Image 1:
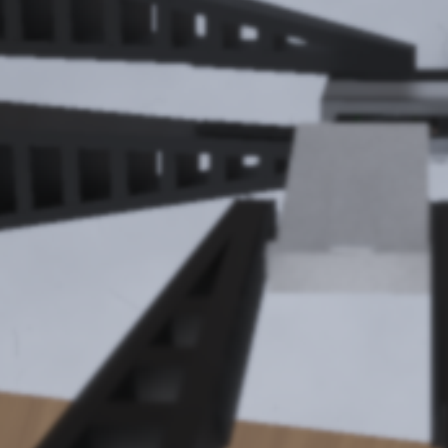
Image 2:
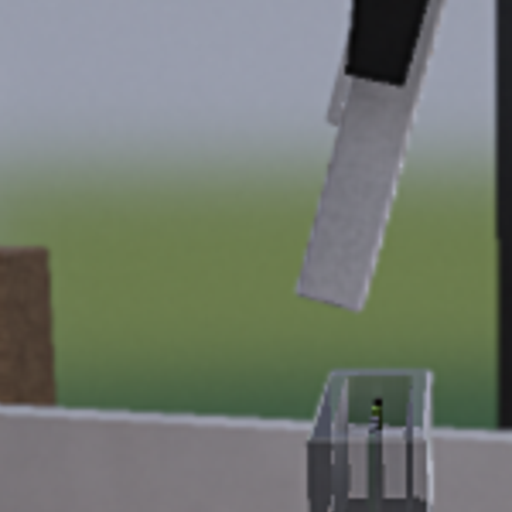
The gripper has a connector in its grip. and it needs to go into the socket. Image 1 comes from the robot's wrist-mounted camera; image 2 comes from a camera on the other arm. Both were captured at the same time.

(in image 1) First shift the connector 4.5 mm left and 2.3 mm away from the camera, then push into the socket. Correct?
Not yet. That move goes the wrong way. Tilt the connector's back end 16° towards the camera, pivoting on its leading end. Move the connector 4.5 mm right and 2.3 mm away from the camera. Then guide it straight in.
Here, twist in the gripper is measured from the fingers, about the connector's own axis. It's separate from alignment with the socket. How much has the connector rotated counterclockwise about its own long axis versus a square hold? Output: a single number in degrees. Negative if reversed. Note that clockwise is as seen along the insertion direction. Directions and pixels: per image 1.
0
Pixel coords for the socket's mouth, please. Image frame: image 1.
(394, 134)
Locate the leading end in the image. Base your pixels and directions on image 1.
(363, 138)
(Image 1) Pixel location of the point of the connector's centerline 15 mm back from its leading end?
(357, 202)
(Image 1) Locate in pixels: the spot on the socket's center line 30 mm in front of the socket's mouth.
(390, 202)
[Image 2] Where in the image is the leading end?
(336, 282)
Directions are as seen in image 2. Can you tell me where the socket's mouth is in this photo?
(374, 400)
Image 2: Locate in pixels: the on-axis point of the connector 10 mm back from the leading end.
(366, 169)
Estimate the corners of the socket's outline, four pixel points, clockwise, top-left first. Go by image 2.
(346, 374), (412, 374), (405, 430), (330, 431)
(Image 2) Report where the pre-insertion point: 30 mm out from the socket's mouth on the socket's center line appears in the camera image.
(366, 60)
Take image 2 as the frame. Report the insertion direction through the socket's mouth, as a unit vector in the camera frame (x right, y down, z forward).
[0.00, 0.98, 0.22]
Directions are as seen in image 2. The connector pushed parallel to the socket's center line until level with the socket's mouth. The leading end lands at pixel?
(340, 414)
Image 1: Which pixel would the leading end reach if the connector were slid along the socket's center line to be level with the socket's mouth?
(366, 116)
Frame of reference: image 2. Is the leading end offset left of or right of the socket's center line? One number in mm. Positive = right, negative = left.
-3.0
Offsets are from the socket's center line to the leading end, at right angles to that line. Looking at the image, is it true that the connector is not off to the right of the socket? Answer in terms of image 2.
Yes
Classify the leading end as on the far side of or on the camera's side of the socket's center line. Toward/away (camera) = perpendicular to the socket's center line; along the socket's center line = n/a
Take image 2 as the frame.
Camera's side
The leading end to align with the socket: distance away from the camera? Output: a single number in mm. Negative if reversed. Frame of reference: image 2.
4.0
